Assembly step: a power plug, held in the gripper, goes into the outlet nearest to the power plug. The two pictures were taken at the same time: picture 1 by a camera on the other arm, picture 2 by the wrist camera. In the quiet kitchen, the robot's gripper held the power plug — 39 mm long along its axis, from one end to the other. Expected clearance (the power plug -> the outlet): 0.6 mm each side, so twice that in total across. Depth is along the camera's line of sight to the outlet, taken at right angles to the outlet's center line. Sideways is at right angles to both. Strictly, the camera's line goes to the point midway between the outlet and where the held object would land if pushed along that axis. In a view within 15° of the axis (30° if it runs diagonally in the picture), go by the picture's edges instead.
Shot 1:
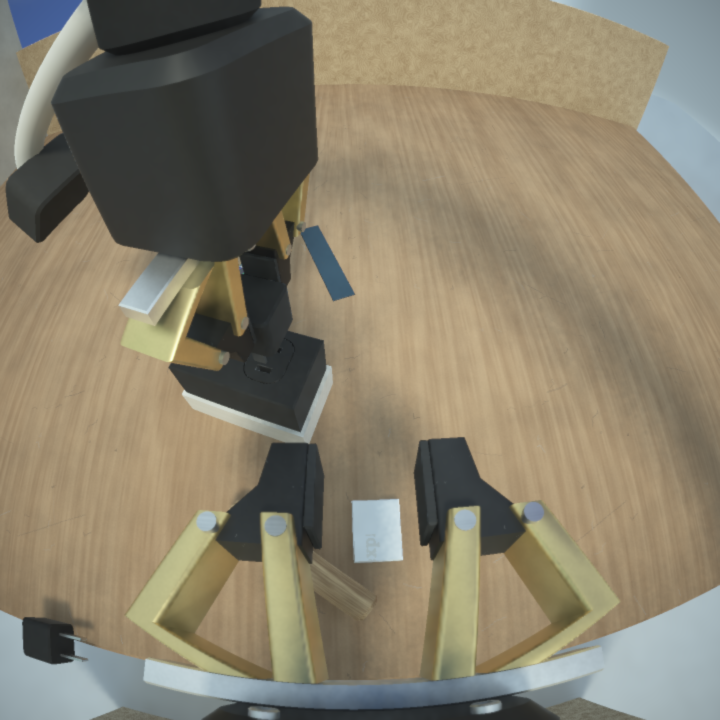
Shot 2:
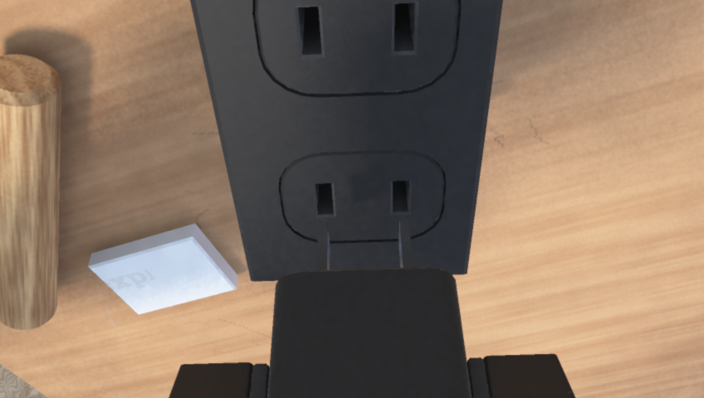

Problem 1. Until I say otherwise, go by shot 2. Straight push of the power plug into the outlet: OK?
Yes. It's lined up and straight, so slide it straight in.
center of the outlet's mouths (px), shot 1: (268,358)
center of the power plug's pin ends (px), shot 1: (266,350)
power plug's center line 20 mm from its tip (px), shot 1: (258,326)
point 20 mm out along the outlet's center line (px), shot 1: (261,335)
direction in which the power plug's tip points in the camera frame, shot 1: [-0.02, 0.53, 0.85]
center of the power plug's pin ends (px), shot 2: (363,232)
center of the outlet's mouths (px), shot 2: (362,199)
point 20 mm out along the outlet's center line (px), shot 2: (366,297)
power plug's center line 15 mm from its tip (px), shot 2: (366,309)
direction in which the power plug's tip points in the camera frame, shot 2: [-0.01, -0.72, 0.69]
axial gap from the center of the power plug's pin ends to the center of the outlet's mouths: 7.2 mm
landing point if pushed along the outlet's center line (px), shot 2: (362,199)
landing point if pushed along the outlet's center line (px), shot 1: (268,358)

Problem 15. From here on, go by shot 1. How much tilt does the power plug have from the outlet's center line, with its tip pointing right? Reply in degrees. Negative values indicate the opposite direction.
0
